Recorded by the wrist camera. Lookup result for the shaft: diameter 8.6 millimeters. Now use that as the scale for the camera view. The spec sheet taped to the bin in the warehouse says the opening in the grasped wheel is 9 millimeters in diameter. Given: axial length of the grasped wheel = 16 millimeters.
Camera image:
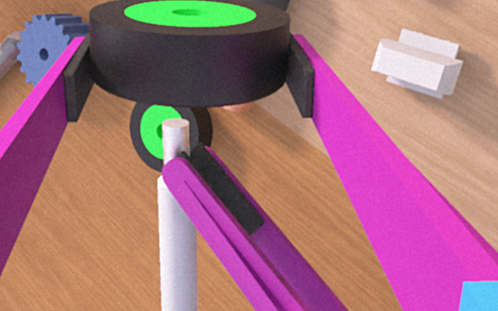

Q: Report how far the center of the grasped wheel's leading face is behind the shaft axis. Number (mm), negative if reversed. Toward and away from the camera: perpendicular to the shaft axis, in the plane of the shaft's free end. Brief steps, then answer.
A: Leading end at (188, 75), shaft at (175, 123)
Gap along the axis ≈ 28.5 mm
Pushed straight on, it lands at (190, 181)
Its miss has a component of 58.3 px toward the viewer
Scale that way ≈ 1.36 px/mm
Offset = 58.3 / 1.36 = 42.9 mm
Answer: -42.9
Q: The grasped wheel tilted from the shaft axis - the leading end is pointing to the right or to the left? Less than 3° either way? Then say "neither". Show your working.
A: Leading end at (188, 75)
10 mm back along its center line: (189, 35)
If it were straight, that would be at (188, 35)
The difference has a component of 1.6 px to the right
At about 4.16 px/mm, that's 1.6 / 4.16 = 0.4 mm
Its tail end leans asin(0.4 / 10) = 2° that way, so its leading end points to the left
Answer: neither
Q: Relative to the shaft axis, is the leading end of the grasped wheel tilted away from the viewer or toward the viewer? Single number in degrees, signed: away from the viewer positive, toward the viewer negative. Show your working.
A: Leading end at (188, 75)
10 mm back along its center line: (189, 35)
If it were straight, that would be at (188, 35)
The difference has a component of 0.1 px toward the viewer
At about 0.91 px/mm, that's 0.1 / 0.91 = 0.1 mm
Its tail end leans asin(0.1 / 10) = 1° that way, so its leading end points away from the viewer
Answer: 1
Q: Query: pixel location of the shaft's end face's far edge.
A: (175, 118)
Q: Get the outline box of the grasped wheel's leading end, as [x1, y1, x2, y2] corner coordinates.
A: [91, 51, 285, 109]
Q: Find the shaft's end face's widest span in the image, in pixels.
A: 26 px
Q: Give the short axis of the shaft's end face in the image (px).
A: 9 px
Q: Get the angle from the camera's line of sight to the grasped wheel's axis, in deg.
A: 73°
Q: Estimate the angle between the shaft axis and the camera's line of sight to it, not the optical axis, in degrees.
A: 69°
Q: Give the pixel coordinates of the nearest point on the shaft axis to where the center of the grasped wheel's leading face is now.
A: (173, 37)
